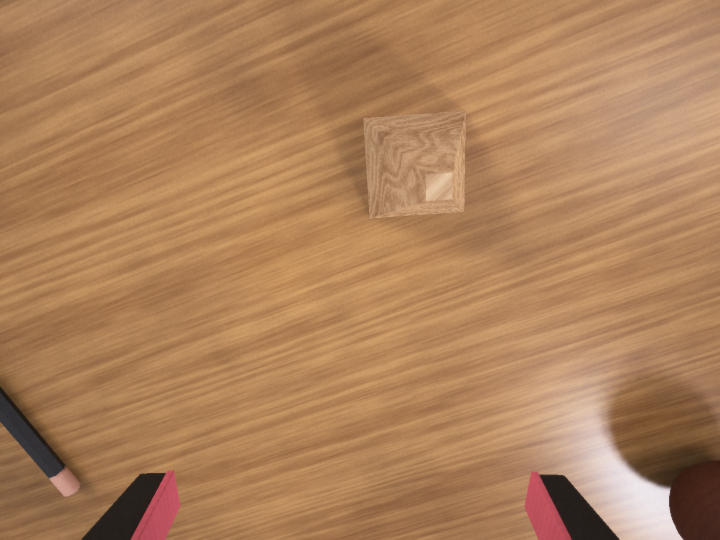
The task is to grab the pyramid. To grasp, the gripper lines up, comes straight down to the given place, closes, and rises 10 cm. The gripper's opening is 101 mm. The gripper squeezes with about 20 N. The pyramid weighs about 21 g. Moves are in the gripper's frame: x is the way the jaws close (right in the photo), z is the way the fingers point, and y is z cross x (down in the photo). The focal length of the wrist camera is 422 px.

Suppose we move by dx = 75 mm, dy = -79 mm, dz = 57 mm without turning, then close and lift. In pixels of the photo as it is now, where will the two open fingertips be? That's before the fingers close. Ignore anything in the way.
(426, 183) and (711, 187)

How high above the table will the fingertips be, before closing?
26 mm

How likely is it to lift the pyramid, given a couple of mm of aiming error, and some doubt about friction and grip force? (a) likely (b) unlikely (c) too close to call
b
